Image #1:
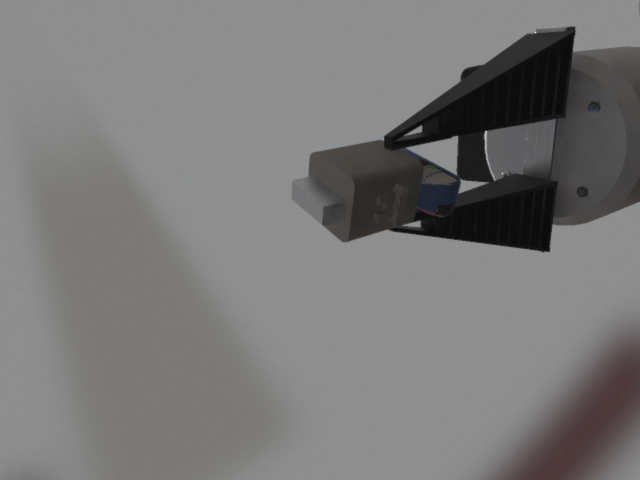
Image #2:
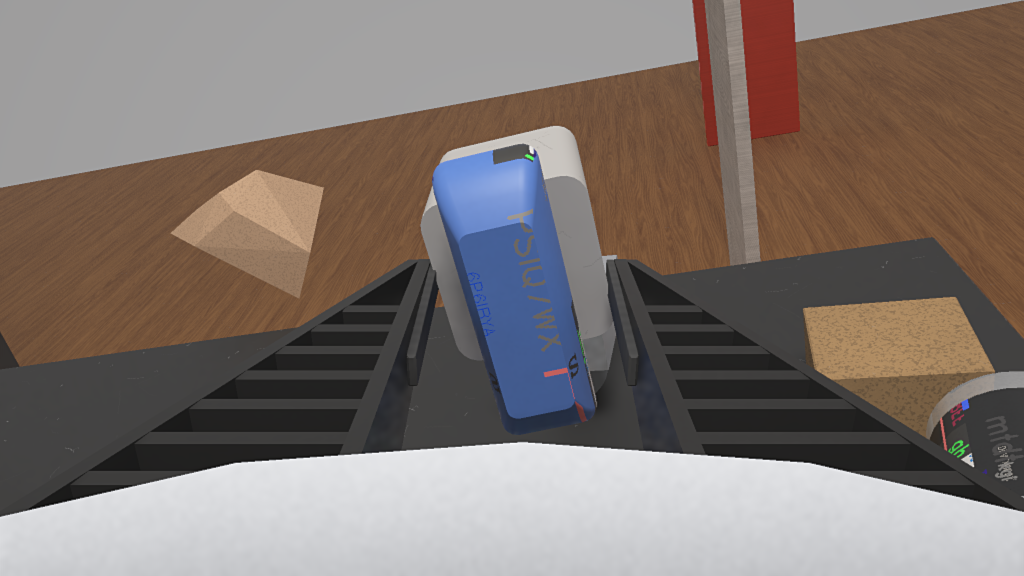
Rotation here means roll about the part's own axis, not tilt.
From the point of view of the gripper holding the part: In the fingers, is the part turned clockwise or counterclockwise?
Counterclockwise
